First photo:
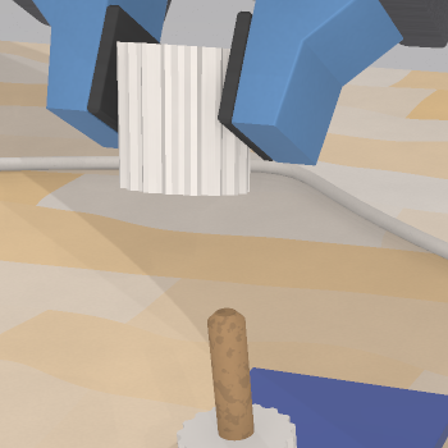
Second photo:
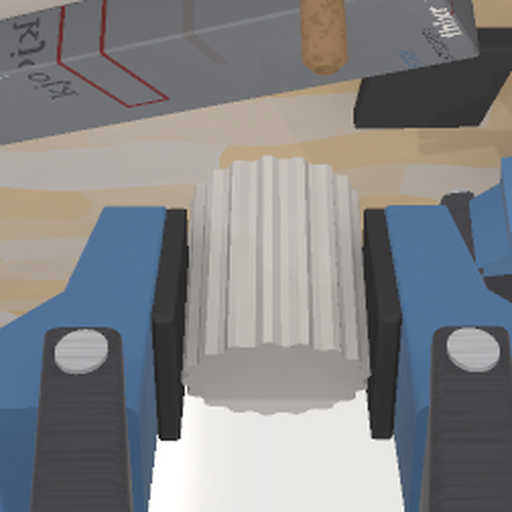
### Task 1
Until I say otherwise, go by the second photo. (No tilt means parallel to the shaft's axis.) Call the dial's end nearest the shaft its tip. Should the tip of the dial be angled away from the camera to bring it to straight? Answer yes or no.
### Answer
no
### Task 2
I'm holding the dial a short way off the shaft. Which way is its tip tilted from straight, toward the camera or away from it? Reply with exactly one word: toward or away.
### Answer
away
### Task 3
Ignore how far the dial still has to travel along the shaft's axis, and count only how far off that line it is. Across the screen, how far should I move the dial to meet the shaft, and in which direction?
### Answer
7.0 mm to the right
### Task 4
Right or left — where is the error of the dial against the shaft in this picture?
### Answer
Left
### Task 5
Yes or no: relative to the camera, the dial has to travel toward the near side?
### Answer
No
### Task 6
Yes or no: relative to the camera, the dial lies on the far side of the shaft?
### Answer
No
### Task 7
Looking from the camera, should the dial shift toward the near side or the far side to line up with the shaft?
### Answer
Far side
